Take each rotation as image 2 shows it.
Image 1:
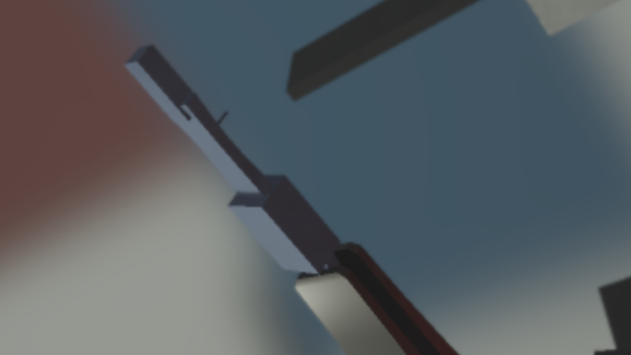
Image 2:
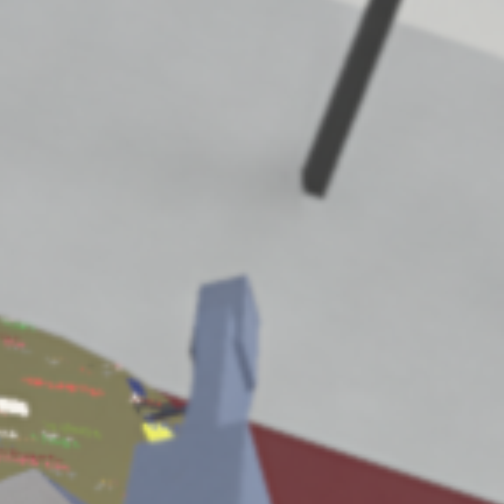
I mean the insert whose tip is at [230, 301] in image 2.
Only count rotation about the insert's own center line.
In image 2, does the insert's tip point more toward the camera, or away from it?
Away
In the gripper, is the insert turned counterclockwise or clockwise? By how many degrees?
17° counterclockwise
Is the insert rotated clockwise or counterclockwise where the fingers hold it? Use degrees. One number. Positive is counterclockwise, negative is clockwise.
17
